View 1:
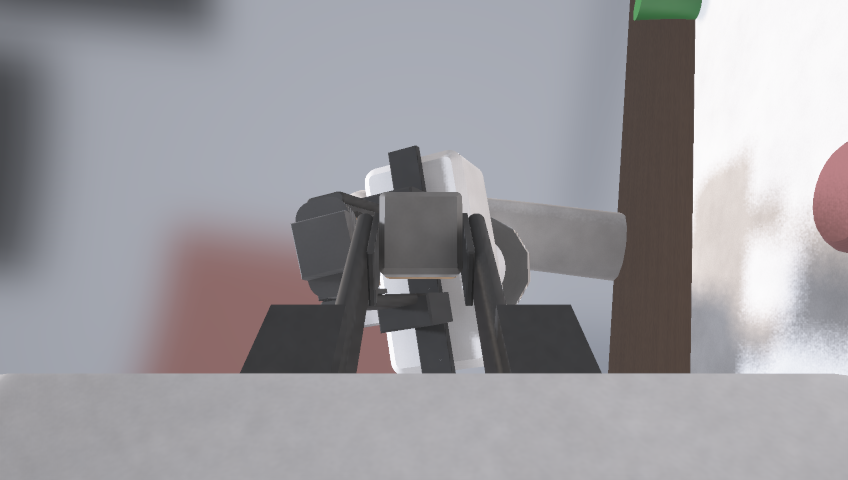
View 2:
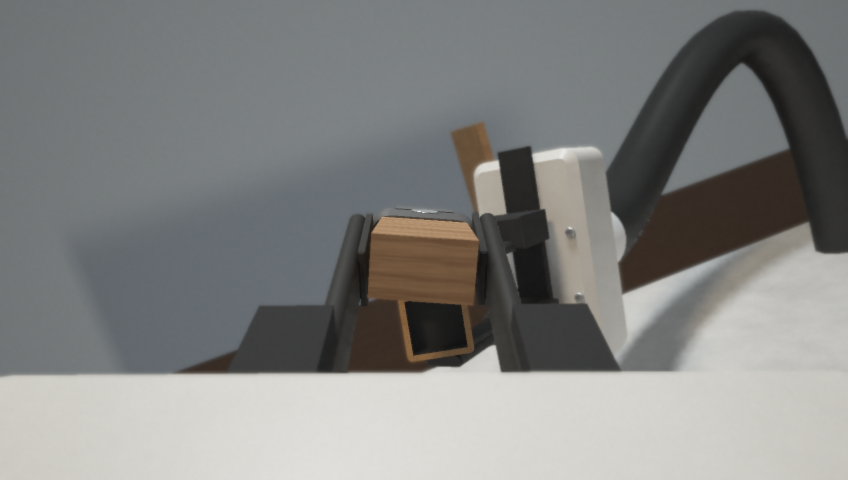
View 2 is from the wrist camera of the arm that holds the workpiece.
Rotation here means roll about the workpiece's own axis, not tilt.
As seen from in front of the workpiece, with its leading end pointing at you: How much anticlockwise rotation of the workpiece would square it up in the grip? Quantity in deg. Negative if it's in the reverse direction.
-4
